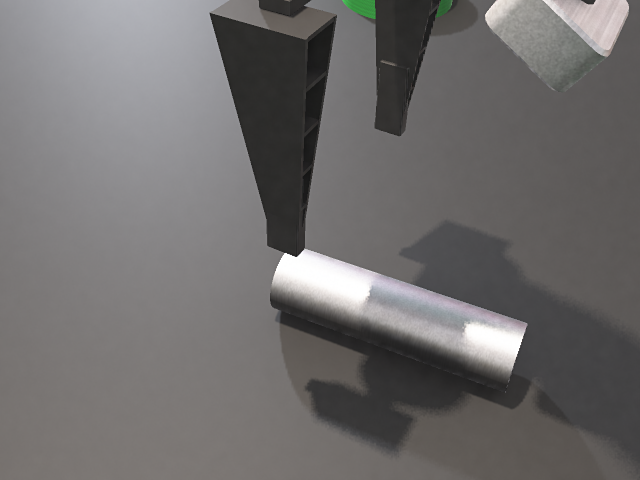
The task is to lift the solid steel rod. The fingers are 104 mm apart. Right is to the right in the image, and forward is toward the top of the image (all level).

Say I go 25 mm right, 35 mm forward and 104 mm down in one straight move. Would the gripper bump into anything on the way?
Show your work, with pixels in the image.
Path of the gripper's tip: (343, 182) to (373, 283)
Height above the table: 96 mm to -8 mm
After 82 mm, a finger hits the solid steel rod at (313, 312).
Answer: Yes.
